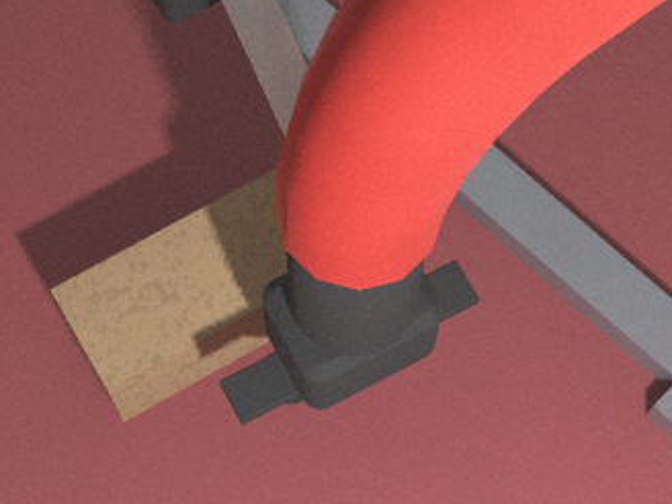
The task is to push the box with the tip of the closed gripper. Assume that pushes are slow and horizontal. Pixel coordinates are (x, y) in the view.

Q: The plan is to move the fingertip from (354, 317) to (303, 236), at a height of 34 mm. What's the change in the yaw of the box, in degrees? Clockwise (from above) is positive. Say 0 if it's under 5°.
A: -20

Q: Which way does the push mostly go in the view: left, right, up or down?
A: up
